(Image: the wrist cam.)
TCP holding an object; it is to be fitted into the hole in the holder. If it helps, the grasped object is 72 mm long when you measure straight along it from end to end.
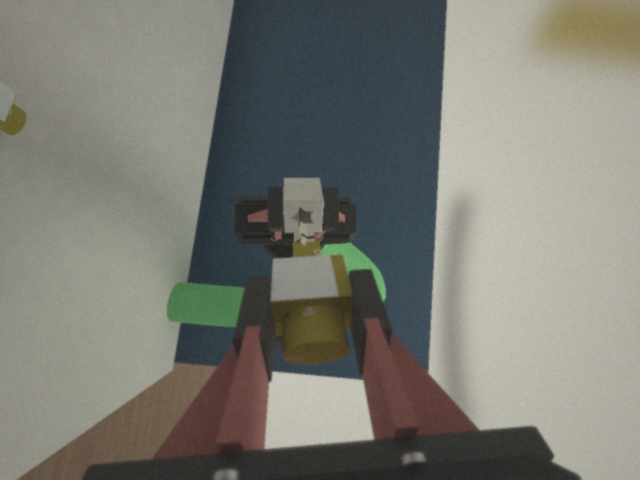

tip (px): (304, 229)
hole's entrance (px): (303, 217)
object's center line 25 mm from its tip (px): (307, 259)
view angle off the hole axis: 33°
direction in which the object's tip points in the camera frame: [-0.10, -0.58, 0.81]
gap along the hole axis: 7.2 mm
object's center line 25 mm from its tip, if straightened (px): (306, 261)
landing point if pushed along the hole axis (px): (303, 221)

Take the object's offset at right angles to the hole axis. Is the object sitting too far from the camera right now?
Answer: Yes

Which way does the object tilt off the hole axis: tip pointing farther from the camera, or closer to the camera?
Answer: farther

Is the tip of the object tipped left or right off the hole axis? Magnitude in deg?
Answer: 1° left
